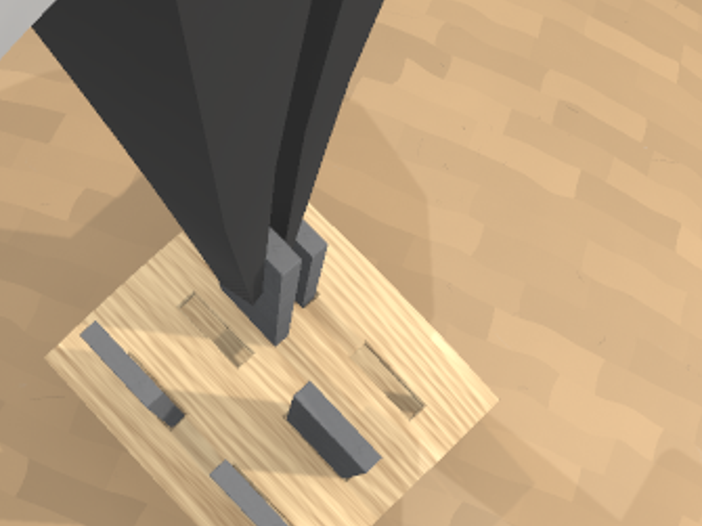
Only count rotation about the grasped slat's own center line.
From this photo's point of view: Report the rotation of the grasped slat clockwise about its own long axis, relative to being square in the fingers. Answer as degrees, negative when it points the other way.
12.7
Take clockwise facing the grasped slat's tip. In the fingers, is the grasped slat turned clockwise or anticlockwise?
Anticlockwise
